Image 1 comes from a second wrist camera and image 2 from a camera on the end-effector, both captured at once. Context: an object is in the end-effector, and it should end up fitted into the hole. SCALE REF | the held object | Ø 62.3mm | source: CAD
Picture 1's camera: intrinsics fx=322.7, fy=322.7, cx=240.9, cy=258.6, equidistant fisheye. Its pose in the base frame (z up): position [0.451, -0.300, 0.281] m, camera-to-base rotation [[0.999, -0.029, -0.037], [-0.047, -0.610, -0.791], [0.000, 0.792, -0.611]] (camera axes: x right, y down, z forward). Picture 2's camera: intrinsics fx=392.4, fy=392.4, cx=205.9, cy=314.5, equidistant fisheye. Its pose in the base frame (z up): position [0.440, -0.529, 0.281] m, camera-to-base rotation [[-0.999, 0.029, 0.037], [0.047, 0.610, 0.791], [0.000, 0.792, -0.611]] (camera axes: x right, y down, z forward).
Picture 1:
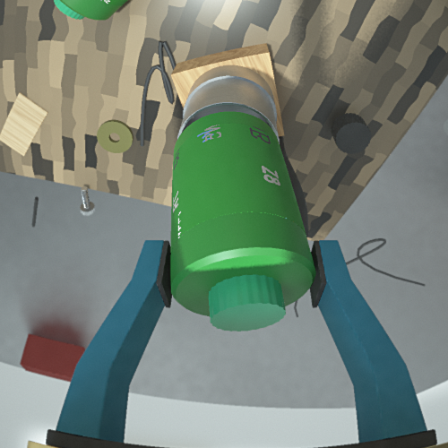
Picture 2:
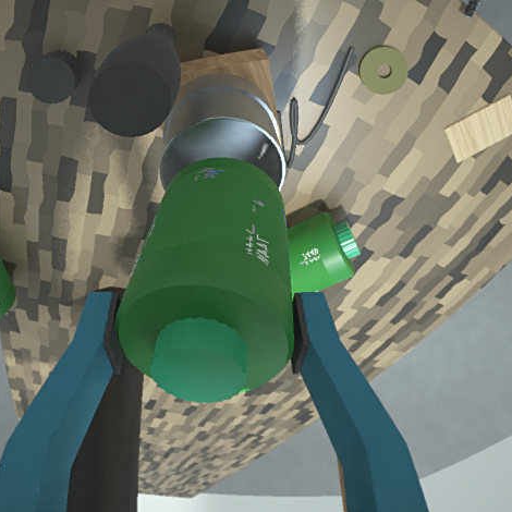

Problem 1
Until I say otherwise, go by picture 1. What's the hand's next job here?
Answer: Tilt the object's rear end 7° left and 6° towards the camera, pivoting on its leading end. Move the object 9.7 mm away from the camera. Then slide it straight in.
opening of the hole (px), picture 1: (227, 148)
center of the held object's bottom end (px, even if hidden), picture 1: (226, 153)
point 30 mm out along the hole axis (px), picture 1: (226, 176)
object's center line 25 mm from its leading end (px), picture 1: (230, 183)
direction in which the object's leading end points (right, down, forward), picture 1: [-0.11, -0.85, 0.52]
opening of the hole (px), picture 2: (223, 174)
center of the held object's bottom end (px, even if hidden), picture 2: (223, 211)
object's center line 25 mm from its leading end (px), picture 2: (219, 239)
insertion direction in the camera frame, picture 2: [0.00, -0.79, 0.61]
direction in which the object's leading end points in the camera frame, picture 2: [0.11, -0.72, 0.69]
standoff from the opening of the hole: 20.8 mm
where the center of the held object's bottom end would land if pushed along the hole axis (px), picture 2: (222, 188)
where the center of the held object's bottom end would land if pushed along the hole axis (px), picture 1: (227, 136)
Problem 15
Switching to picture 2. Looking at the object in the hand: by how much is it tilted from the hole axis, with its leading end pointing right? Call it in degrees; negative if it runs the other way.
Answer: 6
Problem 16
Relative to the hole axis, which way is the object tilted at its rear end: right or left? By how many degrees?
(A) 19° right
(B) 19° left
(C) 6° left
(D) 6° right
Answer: C
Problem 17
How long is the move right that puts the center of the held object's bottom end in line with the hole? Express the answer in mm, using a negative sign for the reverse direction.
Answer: 0.9
